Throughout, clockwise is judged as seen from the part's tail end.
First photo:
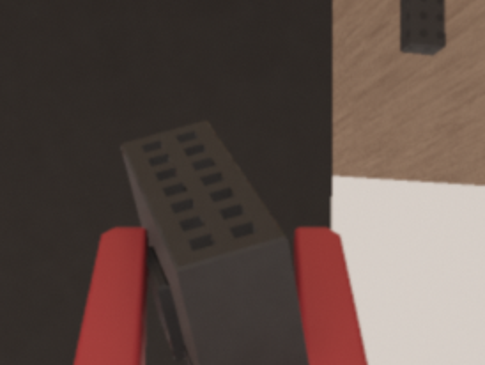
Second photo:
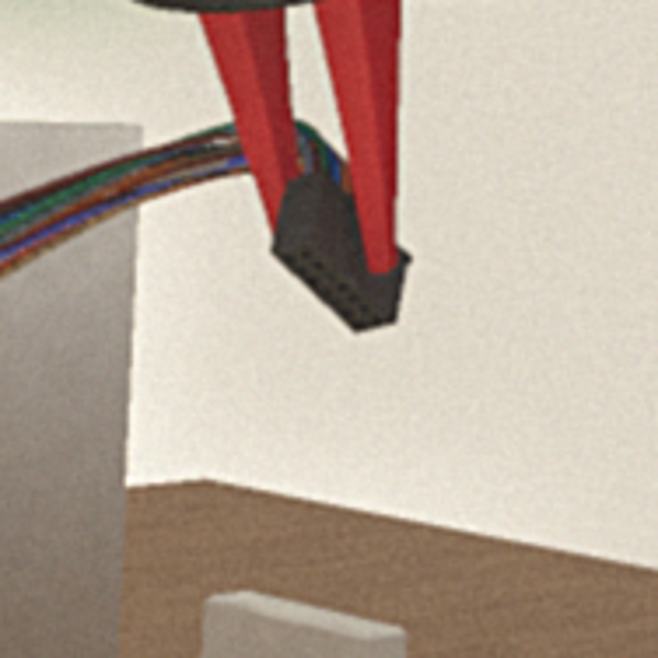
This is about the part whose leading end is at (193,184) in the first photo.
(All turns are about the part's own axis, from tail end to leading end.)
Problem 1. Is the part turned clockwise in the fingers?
Yes
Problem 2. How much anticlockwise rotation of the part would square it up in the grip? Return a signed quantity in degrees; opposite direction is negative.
14
